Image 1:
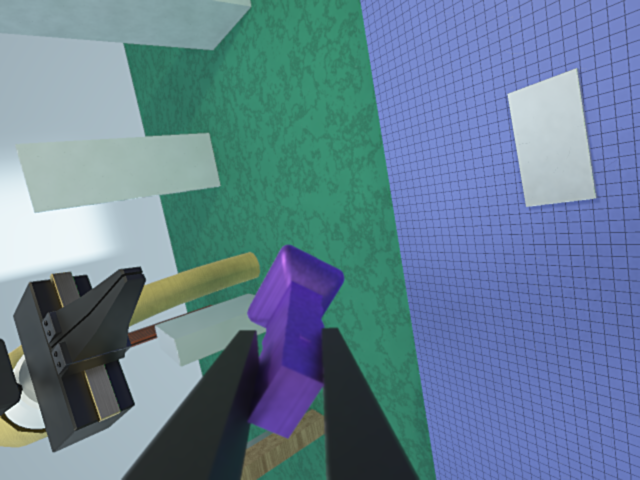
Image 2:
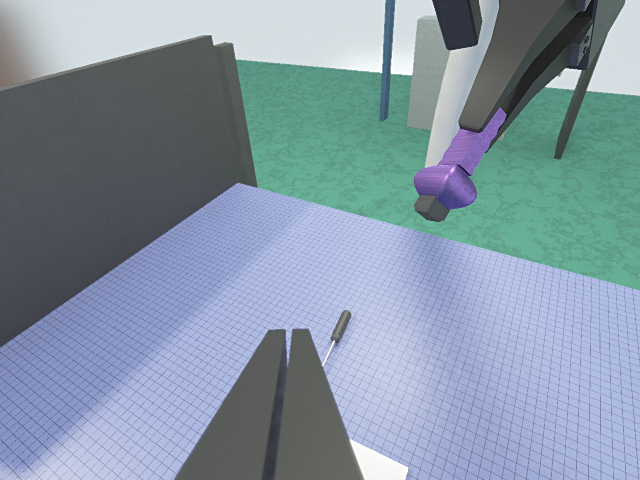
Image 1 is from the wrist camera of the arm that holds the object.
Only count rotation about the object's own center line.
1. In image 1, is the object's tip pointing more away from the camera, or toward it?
Away

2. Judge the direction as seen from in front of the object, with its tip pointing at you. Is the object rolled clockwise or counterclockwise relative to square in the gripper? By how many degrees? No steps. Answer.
Counterclockwise, 30°

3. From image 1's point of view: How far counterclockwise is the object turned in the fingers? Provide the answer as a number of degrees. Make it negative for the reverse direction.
-30

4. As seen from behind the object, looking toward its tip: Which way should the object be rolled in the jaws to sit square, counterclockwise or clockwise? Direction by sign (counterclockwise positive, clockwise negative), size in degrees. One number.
+30

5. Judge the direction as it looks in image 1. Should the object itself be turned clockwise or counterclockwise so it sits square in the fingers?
Counterclockwise
